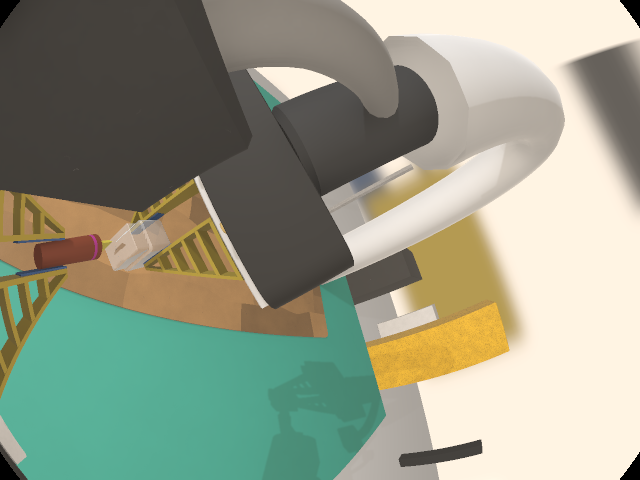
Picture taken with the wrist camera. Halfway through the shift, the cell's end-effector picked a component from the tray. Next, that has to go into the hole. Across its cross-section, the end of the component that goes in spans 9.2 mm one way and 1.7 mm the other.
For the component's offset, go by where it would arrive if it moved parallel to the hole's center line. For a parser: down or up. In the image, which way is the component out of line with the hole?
up

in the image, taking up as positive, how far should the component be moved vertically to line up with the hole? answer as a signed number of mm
-2 mm

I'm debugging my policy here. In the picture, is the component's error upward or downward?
Upward

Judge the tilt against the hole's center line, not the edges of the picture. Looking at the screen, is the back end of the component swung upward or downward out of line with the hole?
downward

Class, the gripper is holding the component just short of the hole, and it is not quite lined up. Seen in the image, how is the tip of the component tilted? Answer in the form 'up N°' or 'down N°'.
up 2°
